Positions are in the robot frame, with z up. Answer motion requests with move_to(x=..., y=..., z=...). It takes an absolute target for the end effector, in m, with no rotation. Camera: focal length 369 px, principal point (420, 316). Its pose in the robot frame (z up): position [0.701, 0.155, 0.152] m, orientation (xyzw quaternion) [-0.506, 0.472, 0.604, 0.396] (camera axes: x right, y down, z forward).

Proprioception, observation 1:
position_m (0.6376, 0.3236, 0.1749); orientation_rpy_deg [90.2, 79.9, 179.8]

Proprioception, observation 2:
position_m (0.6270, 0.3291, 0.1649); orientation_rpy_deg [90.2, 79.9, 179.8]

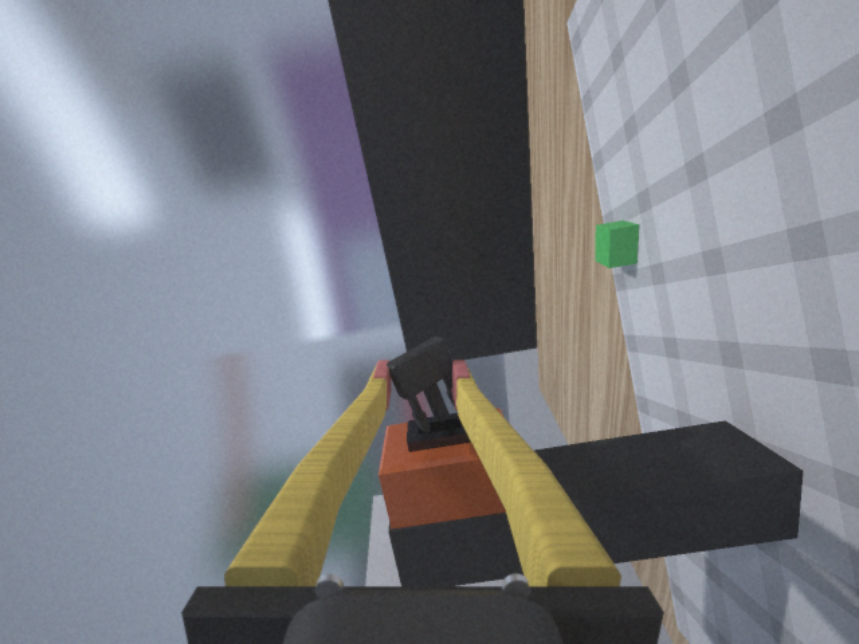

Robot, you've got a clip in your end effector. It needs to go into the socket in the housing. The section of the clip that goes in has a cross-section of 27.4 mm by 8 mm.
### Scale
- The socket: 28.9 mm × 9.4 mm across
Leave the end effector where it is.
move_to(x=0.6270, y=0.3291, z=0.1649)

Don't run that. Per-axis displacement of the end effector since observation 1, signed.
(-0.0106, 0.0055, -0.0100)

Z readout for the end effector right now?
0.1649
